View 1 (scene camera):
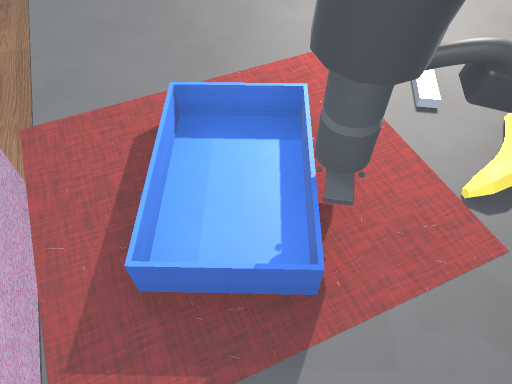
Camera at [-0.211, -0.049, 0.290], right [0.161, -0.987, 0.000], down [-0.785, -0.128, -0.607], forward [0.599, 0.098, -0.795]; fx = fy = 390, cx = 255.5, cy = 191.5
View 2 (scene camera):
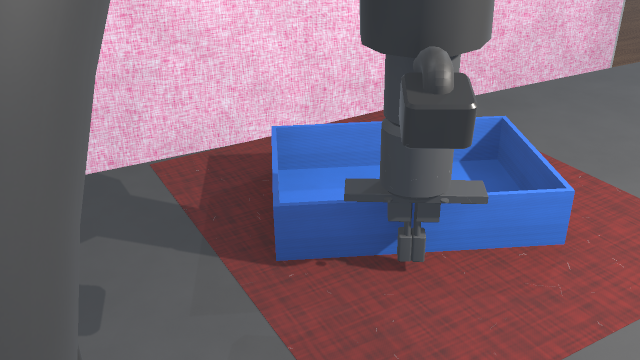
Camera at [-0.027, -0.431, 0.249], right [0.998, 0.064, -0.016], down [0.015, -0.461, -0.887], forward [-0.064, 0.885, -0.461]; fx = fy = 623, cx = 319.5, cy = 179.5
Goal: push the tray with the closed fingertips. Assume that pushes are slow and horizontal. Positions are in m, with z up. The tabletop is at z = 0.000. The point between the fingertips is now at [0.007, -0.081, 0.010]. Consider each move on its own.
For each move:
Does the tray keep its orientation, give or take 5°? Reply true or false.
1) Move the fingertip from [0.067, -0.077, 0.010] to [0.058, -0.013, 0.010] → false
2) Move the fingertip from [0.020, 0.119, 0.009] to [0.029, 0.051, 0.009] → false
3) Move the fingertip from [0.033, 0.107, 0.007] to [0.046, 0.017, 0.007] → false
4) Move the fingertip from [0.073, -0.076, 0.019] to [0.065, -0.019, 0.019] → false
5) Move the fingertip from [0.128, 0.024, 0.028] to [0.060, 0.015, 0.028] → true
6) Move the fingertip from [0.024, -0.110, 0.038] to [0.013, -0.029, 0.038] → true
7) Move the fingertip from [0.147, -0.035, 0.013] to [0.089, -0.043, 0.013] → false
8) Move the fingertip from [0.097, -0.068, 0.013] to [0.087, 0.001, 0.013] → false
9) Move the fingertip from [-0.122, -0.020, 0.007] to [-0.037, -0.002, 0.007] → true
